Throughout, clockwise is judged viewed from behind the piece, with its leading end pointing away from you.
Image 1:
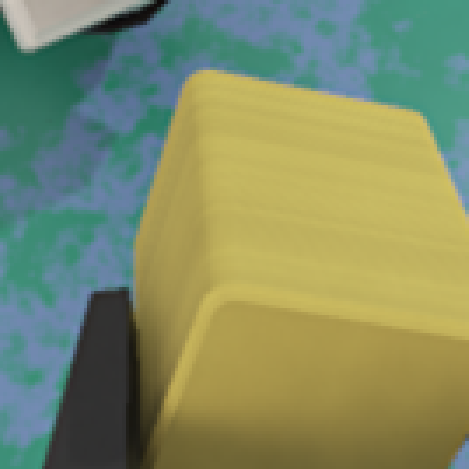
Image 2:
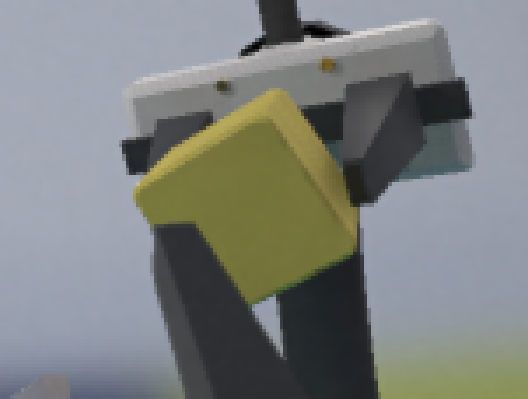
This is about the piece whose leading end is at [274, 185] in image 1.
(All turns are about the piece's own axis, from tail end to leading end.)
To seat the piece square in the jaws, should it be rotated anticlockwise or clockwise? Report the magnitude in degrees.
Anticlockwise, 21°
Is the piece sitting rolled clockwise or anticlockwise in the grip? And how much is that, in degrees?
Clockwise, 21°
